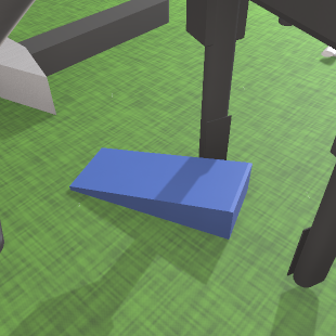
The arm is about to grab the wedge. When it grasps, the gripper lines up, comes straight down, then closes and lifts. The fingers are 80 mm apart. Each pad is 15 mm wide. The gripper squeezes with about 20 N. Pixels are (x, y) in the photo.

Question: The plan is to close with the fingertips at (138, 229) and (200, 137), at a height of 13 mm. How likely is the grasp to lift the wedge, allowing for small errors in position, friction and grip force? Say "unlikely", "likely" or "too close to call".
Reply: too close to call
